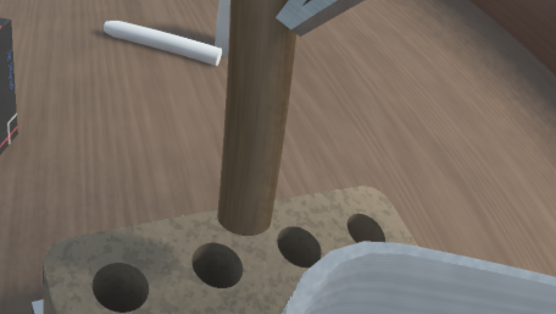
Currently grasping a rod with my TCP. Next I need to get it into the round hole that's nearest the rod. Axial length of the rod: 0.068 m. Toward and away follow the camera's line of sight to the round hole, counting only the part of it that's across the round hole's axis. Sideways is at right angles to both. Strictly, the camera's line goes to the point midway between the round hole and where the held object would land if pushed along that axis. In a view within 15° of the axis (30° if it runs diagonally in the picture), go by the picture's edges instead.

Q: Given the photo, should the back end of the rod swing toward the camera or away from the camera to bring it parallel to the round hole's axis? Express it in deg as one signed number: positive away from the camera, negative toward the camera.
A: -9

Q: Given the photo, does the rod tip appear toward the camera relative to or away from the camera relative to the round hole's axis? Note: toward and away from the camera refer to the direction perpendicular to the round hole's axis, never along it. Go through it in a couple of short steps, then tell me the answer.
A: Tip at [243, 220], round hole at [217, 265]
Gap along the axis ≈ 18.2 mm
Pushed straight in, it lands at [221, 263]
Its miss has a component of 2.8 px away from the camera
Scale that way ≈ 3.17 px/mm
Offset = 2.8 / 3.17 = 0.9 mm
=> Away

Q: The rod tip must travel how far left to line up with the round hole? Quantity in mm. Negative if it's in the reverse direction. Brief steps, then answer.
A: Tip at [243, 220], round hole at [217, 265]
Gap along the axis ≈ 18.2 mm
Pushed straight in, it lands at [221, 263]
Its miss has a component of 2.4 px right
Scale that way ≈ 3.96 px/mm
Offset = 2.4 / 3.96 = 0.6 mm
=> 0.6
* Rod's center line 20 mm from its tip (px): [253, 142]
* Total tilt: 18°
